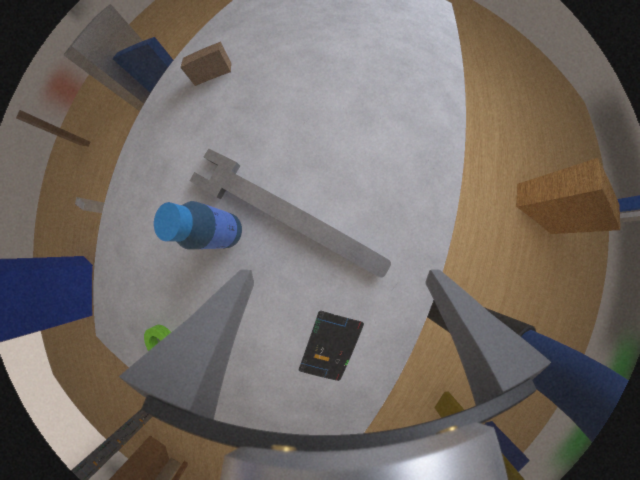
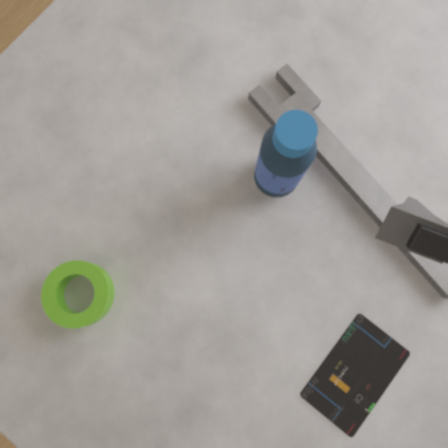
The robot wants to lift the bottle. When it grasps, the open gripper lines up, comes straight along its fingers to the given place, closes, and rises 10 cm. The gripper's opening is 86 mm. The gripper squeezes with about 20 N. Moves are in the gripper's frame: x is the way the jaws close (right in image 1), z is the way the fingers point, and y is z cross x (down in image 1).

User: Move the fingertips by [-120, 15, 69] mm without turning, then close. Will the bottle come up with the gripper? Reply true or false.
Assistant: true

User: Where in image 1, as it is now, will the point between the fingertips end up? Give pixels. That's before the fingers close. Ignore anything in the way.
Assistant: [197, 235]

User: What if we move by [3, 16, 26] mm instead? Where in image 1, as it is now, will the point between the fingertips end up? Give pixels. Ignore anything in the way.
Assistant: [343, 271]

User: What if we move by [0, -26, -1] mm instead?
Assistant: [347, 227]
